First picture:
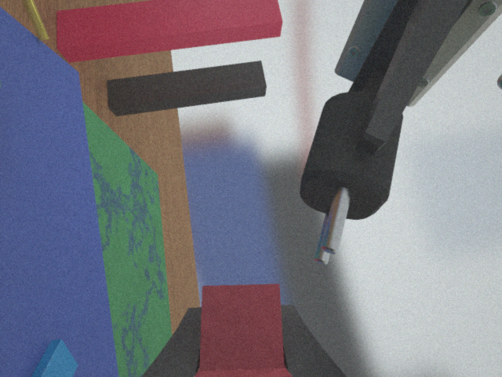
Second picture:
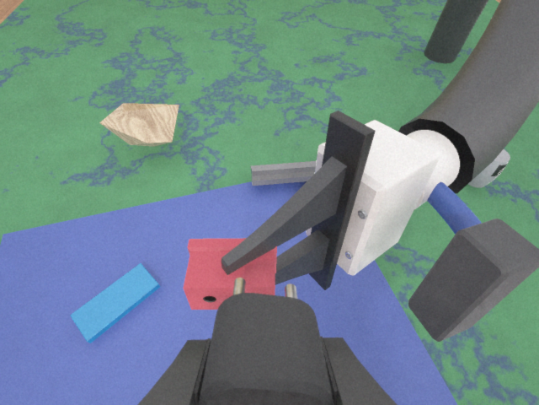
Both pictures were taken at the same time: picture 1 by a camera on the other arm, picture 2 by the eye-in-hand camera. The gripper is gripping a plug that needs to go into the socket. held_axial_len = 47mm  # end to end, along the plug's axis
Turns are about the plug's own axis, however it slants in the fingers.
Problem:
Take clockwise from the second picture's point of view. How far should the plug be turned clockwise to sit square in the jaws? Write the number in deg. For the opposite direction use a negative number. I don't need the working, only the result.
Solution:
-9
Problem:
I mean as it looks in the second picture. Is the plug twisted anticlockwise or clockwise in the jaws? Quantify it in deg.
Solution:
9 degrees clockwise
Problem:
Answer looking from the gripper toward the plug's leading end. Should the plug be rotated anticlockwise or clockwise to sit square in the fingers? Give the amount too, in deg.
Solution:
9 degrees anticlockwise
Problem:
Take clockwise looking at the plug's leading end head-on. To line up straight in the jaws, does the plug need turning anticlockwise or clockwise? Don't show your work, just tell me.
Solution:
clockwise
